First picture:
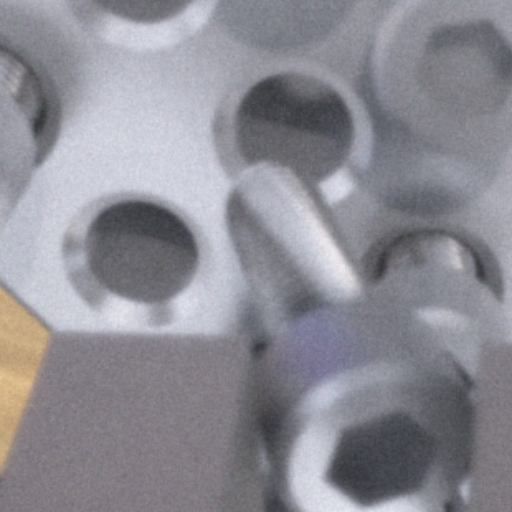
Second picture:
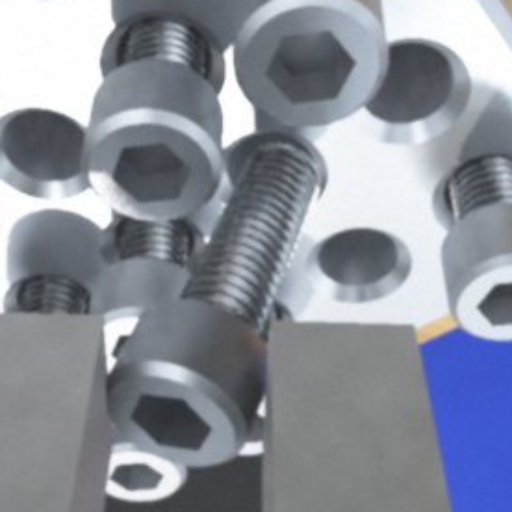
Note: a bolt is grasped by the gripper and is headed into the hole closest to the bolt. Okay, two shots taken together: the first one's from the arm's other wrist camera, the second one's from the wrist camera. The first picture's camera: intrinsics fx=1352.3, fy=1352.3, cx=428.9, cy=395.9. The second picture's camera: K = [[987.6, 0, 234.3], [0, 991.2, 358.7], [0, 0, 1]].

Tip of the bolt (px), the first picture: [272, 205]
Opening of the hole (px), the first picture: [292, 138]
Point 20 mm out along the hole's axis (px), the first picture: [265, 250]
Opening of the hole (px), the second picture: [270, 177]
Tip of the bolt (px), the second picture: [284, 173]
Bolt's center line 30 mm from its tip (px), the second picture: [186, 387]
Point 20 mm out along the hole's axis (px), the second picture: [270, 315]
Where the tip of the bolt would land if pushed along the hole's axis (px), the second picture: [283, 148]
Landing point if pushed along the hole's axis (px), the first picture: [277, 184]
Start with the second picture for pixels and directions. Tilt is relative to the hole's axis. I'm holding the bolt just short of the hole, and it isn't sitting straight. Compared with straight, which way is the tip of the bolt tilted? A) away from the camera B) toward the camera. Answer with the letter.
A
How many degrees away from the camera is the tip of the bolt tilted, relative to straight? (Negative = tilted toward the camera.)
3.1°
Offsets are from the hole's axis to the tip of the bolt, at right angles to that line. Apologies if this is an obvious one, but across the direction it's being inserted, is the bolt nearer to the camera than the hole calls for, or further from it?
nearer
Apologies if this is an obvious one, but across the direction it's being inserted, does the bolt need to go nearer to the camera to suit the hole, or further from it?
further
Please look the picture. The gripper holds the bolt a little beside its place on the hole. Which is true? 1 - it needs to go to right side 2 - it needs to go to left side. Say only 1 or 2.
2
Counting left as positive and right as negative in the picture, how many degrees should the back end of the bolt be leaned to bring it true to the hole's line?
-16.2°
